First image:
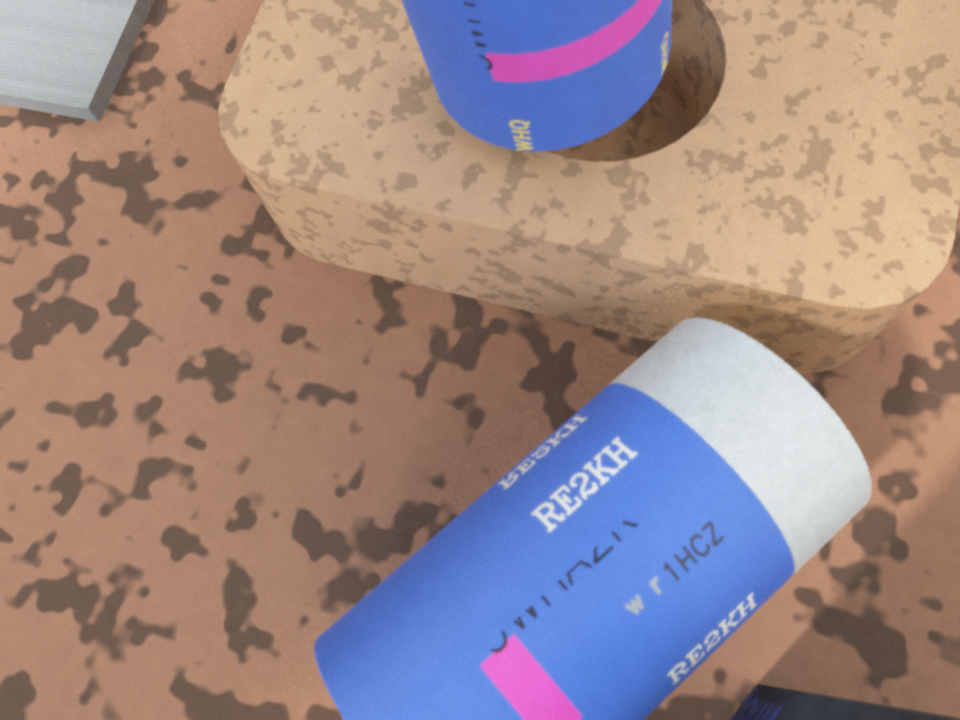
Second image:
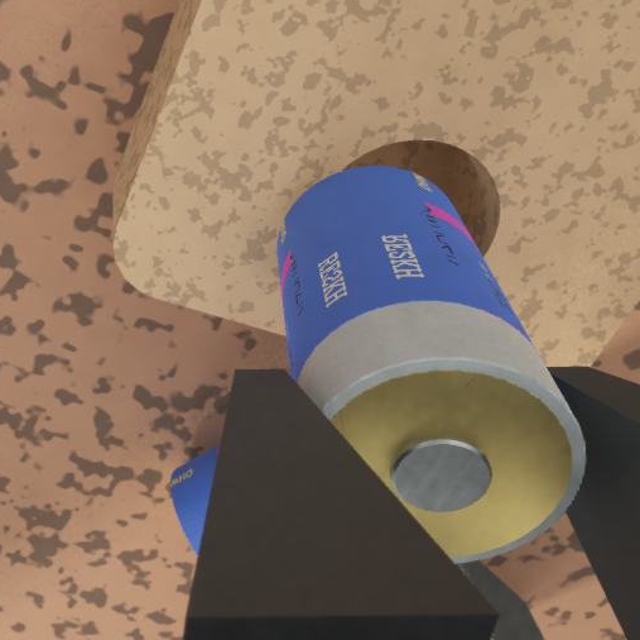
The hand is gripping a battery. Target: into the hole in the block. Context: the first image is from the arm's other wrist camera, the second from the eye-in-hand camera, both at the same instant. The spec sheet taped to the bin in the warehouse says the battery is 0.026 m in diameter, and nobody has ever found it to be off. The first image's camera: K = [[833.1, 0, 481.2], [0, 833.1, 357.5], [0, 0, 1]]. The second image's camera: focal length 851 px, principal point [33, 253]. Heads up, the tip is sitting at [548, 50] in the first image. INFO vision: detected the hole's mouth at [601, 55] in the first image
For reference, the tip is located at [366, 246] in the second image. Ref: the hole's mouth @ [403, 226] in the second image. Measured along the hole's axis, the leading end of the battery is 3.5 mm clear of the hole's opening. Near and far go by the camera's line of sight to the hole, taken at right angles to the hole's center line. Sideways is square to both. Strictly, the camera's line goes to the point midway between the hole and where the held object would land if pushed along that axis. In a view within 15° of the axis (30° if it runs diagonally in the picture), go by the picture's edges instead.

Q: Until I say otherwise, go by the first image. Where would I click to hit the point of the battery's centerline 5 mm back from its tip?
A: [542, 17]

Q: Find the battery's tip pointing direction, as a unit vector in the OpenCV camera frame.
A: [0.19, 0.33, 0.92]

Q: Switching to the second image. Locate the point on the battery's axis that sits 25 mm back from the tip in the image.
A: [395, 334]

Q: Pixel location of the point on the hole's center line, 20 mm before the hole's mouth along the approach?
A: [449, 292]

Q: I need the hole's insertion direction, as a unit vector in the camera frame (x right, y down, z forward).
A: [0.08, -0.47, 0.88]

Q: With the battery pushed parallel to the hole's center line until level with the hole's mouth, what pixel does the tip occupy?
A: [360, 235]

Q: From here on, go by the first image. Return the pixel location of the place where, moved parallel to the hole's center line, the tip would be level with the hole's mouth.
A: [548, 71]

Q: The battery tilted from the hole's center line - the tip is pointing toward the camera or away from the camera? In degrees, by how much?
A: 0 degrees

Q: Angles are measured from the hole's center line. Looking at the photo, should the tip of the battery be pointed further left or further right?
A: It should be pointed further left.

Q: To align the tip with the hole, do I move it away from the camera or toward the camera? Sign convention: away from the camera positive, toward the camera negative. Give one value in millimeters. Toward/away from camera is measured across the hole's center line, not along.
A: 2

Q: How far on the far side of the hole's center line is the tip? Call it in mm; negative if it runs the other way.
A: -2

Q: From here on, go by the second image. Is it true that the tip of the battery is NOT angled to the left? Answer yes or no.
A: yes

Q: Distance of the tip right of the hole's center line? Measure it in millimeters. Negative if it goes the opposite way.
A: -6

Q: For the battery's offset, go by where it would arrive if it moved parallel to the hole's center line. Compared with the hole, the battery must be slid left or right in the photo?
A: Right
